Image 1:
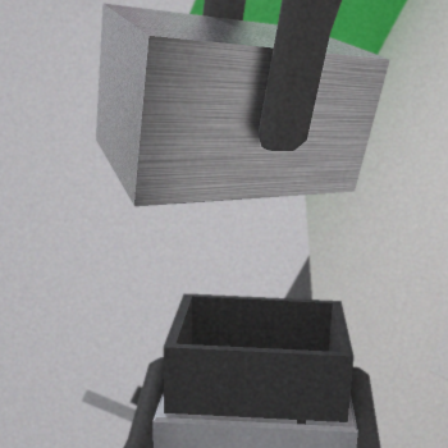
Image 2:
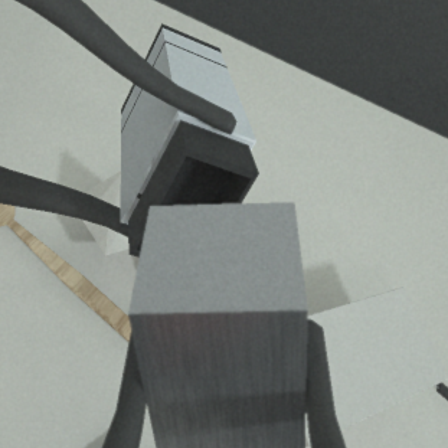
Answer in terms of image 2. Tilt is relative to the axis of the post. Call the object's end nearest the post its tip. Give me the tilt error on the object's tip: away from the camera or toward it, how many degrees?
Toward the camera, 3°
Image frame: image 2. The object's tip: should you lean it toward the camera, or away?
away
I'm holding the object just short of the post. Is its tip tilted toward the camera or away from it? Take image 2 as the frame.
Toward the camera.
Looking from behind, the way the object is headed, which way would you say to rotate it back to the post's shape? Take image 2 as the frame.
Clockwise.
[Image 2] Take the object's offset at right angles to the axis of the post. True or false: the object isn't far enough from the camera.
True
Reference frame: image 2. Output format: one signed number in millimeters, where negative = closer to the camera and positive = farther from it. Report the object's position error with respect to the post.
-6.0
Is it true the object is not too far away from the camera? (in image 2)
Yes
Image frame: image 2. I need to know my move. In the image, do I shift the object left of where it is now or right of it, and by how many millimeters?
Left of it, 4.8 mm
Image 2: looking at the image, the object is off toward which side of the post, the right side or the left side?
the right side
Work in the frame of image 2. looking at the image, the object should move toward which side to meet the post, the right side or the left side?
the left side
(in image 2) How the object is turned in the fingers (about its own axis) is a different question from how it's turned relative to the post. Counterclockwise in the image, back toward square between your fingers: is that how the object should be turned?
No
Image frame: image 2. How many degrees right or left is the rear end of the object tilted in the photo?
11° left.
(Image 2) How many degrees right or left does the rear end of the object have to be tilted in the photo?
11° right.
